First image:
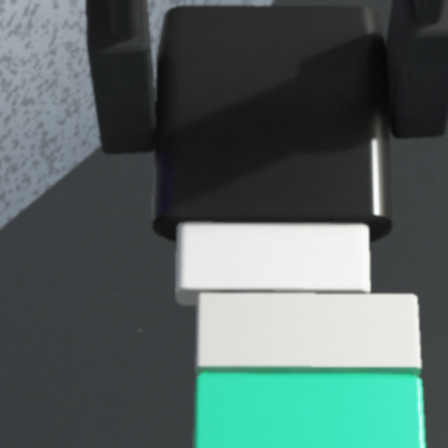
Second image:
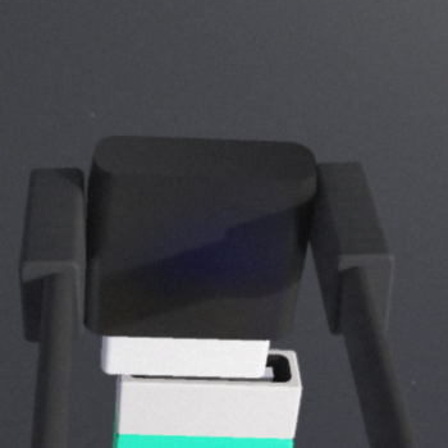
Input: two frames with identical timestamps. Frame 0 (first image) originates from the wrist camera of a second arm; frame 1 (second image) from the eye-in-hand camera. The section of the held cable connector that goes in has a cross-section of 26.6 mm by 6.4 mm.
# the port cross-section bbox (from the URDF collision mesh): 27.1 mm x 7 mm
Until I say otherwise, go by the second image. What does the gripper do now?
Tilt the held cable connector's rear end 6.8 degrees away from the camera, pivoting on its tip. Move the held cable connector 4.5 mm right and 1.2 mm away from the camera. Then push it straight in.
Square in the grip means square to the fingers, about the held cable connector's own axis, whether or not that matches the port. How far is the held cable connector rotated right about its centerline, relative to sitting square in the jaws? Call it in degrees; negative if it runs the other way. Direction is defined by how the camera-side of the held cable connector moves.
-0.2
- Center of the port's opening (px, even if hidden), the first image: (305, 309)
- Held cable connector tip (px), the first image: (272, 298)
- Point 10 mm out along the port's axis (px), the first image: (304, 246)
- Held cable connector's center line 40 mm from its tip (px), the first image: (271, 42)
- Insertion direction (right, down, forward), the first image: [-0.01, 0.91, -0.41]
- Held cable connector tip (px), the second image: (182, 361)
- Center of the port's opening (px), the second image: (209, 366)
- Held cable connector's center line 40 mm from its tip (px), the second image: (203, 175)
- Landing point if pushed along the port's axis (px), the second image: (181, 367)
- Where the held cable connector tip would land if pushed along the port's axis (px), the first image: (272, 306)
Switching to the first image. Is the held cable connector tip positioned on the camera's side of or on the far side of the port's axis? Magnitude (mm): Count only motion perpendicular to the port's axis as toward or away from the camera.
Camera's side, 0.8 mm
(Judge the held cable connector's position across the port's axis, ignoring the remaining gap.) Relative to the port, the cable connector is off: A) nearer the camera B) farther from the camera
A
